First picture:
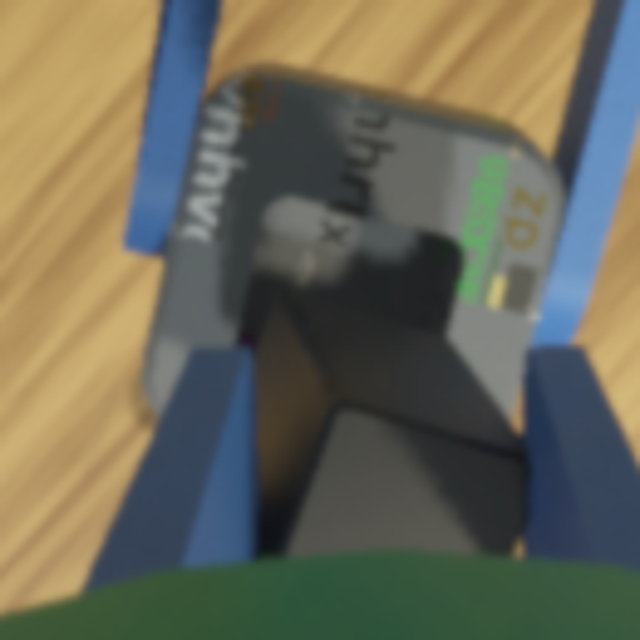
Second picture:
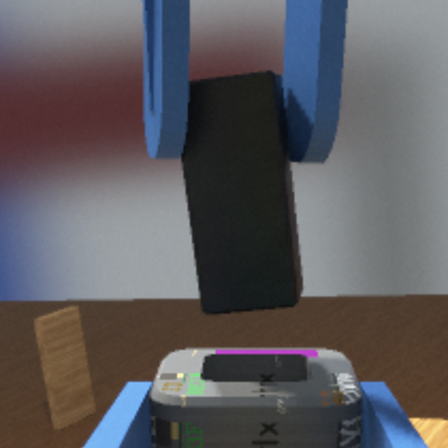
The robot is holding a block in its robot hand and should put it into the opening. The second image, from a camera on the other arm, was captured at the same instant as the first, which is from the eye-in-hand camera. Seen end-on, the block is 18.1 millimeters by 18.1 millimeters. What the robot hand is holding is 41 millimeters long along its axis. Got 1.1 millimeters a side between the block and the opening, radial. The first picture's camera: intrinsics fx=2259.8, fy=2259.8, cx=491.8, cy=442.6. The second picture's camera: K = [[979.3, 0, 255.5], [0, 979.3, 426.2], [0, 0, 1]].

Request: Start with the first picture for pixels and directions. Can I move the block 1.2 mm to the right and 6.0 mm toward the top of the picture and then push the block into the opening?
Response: Not yet. Swing the block's back end 6° to the left and 3° toward the top of the picture, pivoting on its tip. Roll it 6° anticlockwise, as seen from its back end. Then make that move, and guide it straight in.
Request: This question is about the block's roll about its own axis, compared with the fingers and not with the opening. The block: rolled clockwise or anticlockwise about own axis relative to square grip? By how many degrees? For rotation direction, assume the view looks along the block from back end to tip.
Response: clockwise, 20°
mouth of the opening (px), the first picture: (347, 315)
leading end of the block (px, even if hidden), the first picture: (337, 399)
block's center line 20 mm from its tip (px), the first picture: (367, 460)
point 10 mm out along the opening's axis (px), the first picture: (349, 335)
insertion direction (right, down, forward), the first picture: [-0.09, -0.24, 0.97]
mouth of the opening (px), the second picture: (256, 366)
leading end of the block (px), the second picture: (254, 302)
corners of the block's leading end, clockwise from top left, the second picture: (217, 298), (301, 290), (295, 306), (204, 315)
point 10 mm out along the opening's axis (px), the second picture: (256, 314)
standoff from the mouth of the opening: 11.1 mm
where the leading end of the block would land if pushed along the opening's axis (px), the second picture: (254, 359)
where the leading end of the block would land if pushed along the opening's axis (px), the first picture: (335, 375)
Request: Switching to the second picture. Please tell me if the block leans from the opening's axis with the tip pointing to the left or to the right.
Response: right
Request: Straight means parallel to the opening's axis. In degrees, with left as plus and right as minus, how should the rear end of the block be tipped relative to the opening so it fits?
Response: -7°
